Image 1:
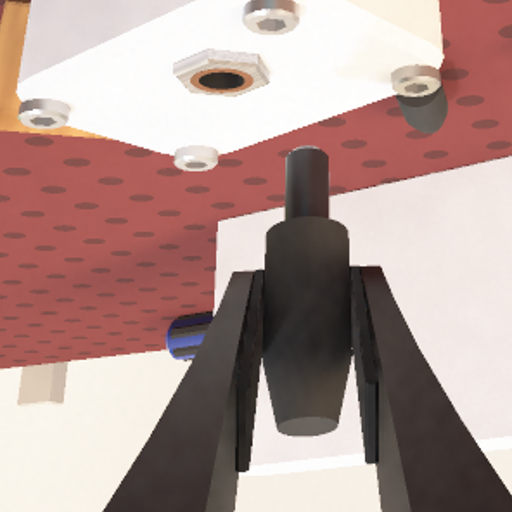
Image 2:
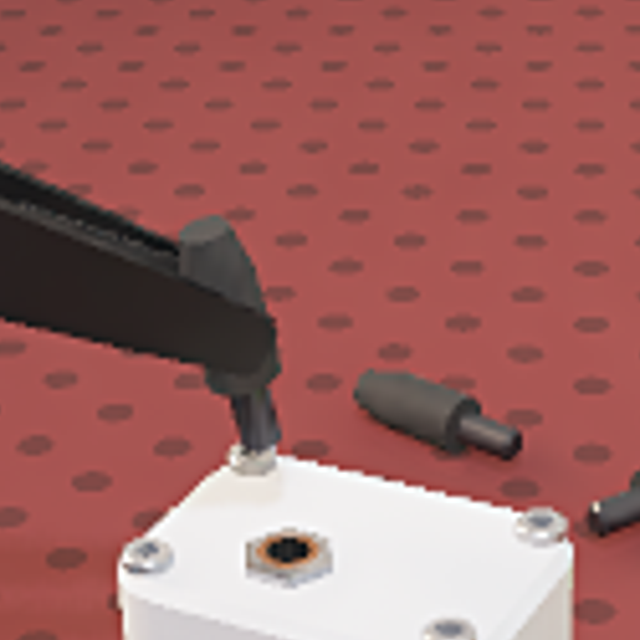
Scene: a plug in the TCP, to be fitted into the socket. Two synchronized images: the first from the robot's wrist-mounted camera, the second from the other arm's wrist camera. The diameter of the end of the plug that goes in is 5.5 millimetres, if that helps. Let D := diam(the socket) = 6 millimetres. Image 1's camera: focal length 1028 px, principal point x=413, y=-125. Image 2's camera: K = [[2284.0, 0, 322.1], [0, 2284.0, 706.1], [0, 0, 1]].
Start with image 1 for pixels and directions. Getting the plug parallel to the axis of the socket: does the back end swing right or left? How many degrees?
0°
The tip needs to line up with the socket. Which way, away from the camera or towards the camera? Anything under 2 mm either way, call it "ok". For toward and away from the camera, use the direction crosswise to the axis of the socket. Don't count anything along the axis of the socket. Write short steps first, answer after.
Image 1: tip at x=307, y=153, socket at x=222, y=80
Image 2: tip at x=263, y=444, socket at x=288, y=550
Let g be the gap along the axis, d the offset away from image 1's camera, and s the offset to the right in image 1
s ≈ 11.1 mm
In image 1 it looks 9.0 mm out along the axis: 0.92 g + 0.38 d - 0.02 s = 9.0
In image 2 it looks -2.5 mm across the axis (right is positive): 0.97 d - 0.26 s = -2.5
Solving: g = 9.9 mm, d = 0.4 mm
Final answer: ok
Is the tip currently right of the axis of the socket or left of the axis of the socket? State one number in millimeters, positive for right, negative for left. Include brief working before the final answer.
Tip at x=307, y=153, socket at x=222, y=80
Gap along the axis ≈ 9.8 mm
Pushed straight in, it lands at x=306, y=81
Its miss has a component of 84.9 px right
Scale that way ≈ 7.64 px/mm
Offset = 84.9 / 7.64 = 11.1 mm
Final answer: +11.1
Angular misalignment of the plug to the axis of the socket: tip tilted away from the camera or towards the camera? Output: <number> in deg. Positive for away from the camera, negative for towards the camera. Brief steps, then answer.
If it were straight, the plug would be seen about 71° from end-on
It's seen about 61° from end-on
Its back end leans 71 - 61 = 10° towards the camera, so its tip points away from the camera
Final answer: +10
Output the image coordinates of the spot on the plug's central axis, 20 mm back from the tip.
x=307, y=311
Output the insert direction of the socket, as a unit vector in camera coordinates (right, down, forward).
[-0.06, -0.83, 0.55]
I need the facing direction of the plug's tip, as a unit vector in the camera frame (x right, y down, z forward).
[-0.07, -0.71, 0.70]
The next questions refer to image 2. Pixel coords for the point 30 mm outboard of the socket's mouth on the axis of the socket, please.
x=277, y=343
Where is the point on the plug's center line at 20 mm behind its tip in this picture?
x=227, y=314
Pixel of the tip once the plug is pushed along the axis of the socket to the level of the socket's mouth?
x=267, y=508
